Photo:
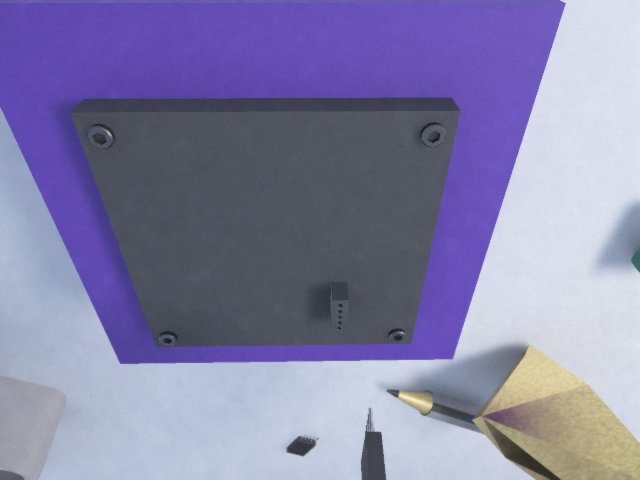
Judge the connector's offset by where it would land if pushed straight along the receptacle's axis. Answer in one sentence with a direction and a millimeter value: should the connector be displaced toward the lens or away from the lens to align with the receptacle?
It should be displaced 0.7 mm toward the lens.
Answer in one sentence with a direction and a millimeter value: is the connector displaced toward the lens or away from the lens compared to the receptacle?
It is displaced 0.7 mm away from the lens.
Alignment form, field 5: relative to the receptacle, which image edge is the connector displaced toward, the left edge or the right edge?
Right edge
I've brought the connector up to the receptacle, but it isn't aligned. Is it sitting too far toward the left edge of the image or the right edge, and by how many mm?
The right edge, 5.2 mm
